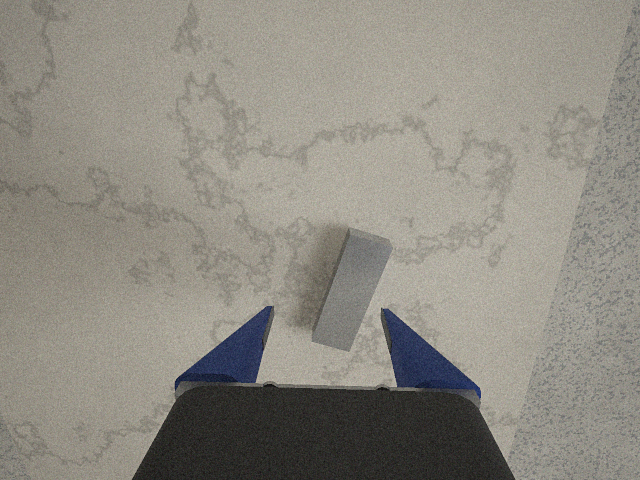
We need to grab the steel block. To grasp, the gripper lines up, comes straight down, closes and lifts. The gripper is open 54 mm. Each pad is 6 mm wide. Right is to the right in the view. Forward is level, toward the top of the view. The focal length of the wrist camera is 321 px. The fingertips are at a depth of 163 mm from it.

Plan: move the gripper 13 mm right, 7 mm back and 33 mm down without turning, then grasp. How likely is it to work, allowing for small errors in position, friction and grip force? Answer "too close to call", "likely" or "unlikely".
likely

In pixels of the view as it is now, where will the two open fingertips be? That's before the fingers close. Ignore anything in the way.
[304, 291] and [393, 293]

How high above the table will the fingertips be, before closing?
8 mm

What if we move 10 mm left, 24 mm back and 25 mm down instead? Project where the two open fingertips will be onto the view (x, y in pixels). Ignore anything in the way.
[267, 321] and [355, 323]

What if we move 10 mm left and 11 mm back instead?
[256, 328] and [360, 331]

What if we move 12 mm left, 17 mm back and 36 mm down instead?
[265, 302] and [350, 304]

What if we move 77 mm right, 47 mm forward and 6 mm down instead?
[433, 219] and [550, 220]

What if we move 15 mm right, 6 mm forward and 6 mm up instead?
[301, 307] and [413, 310]

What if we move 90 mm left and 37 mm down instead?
[141, 275] and [227, 276]
